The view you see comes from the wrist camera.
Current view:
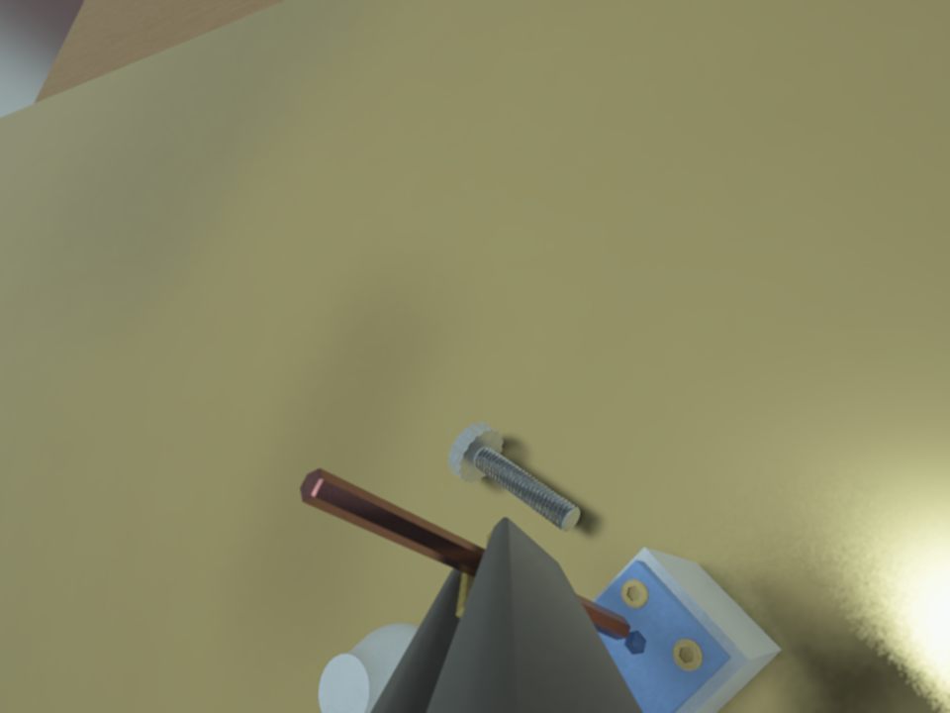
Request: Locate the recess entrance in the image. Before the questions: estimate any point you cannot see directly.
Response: (635, 642)
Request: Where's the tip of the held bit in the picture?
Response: (621, 628)
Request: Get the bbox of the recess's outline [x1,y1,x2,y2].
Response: [624, 630, 646, 654]
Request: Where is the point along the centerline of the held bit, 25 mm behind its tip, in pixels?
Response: (556, 598)
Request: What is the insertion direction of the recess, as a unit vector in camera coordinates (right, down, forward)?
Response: [0.52, 0.33, 0.78]
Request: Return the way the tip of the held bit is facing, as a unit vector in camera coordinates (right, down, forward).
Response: [0.64, 0.49, 0.59]
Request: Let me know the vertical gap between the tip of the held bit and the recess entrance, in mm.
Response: 14
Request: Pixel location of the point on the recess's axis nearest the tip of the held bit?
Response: (614, 644)
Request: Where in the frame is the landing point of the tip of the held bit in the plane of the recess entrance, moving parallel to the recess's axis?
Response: (641, 628)
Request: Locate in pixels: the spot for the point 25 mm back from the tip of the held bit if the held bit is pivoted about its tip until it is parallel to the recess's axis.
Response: (575, 630)
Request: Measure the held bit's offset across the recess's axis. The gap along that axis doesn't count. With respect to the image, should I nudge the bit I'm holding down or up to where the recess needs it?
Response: down
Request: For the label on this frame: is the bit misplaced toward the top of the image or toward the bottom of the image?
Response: Top
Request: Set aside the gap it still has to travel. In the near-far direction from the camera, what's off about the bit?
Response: It's too near the camera.
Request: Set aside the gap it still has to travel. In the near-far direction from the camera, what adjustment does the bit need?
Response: Move it farther from the camera.
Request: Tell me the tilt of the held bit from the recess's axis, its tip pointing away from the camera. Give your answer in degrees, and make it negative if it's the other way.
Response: -9
